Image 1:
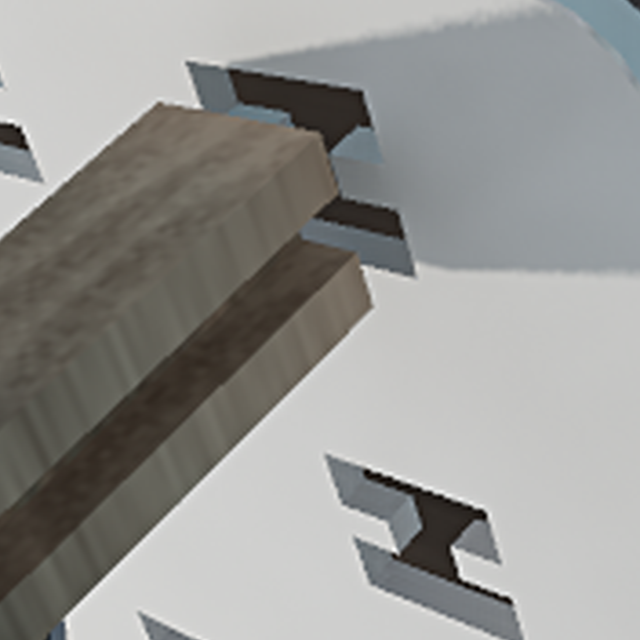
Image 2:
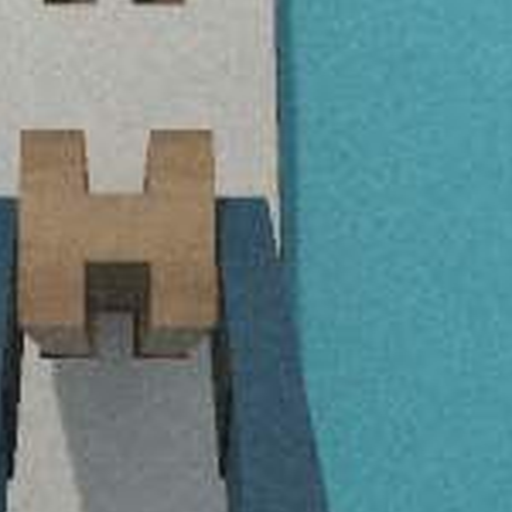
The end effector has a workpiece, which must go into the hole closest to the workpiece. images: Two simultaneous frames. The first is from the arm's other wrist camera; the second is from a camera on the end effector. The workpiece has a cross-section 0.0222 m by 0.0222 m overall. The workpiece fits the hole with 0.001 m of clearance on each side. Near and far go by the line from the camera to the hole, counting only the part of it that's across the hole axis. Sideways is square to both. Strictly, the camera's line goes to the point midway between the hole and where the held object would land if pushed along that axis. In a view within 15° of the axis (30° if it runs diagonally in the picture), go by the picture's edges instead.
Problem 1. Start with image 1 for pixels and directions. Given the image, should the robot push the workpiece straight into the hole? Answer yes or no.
Yes. It's lined up and straight, so push it straight in.
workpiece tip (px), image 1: (264, 203)
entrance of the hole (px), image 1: (300, 168)
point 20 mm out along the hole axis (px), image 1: (180, 280)
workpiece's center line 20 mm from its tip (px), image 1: (141, 318)
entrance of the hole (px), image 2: (114, 282)
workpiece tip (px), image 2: (115, 281)
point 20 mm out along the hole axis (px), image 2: (114, 270)
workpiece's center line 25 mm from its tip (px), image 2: (116, 264)
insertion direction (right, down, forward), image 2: [0.00, 0.22, 0.98]
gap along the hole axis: 0.006 m
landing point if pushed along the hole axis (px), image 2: (115, 285)
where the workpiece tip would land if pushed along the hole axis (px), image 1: (302, 167)
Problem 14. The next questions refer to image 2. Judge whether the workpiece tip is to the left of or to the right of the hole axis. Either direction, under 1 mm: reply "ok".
ok
